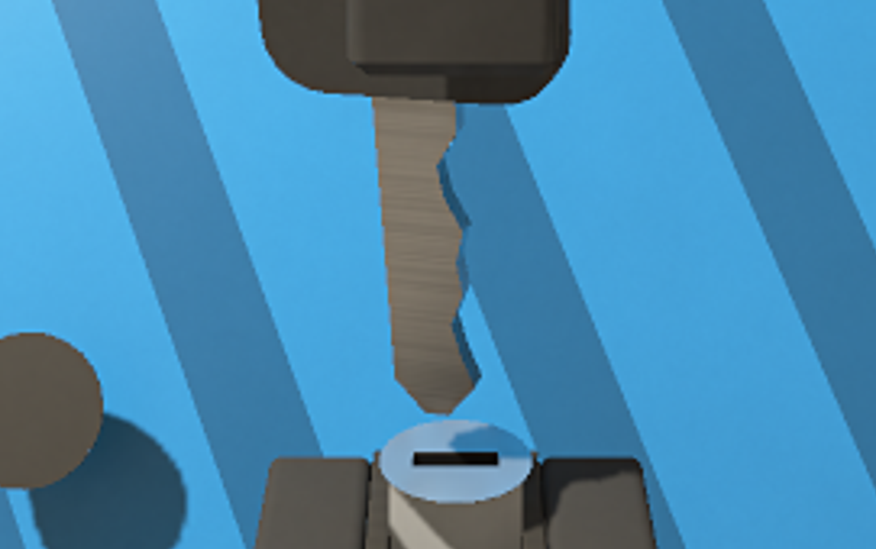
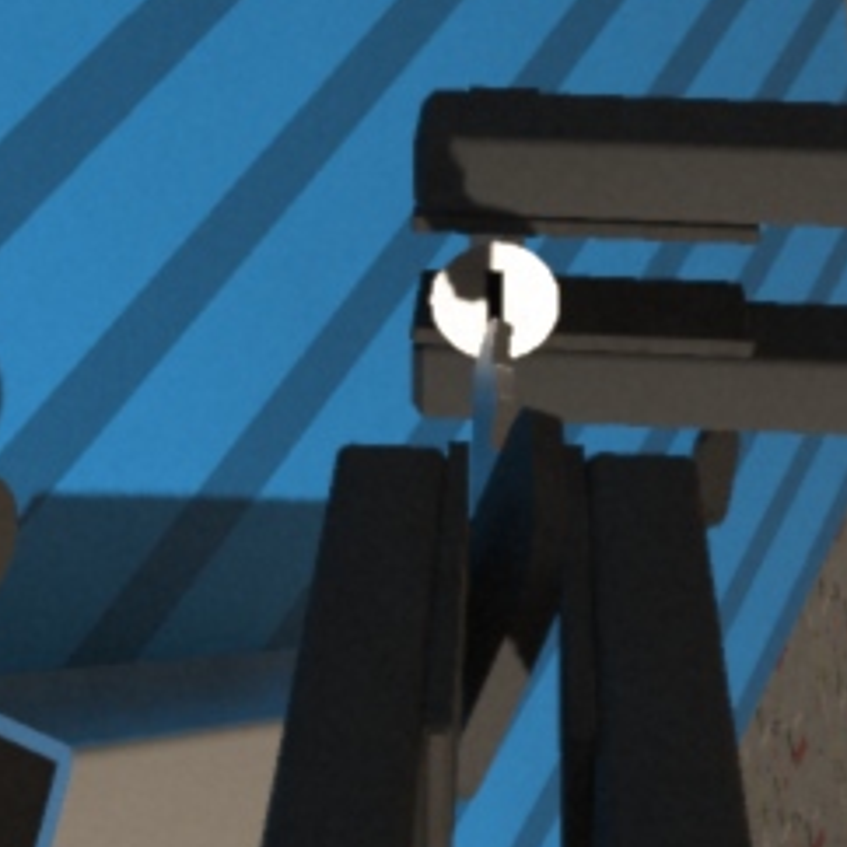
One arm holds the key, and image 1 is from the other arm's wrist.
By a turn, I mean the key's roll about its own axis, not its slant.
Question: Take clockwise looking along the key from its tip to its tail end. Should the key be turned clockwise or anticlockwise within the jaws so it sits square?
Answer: clockwise

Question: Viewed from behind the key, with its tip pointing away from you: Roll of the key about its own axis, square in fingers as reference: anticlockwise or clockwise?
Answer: clockwise
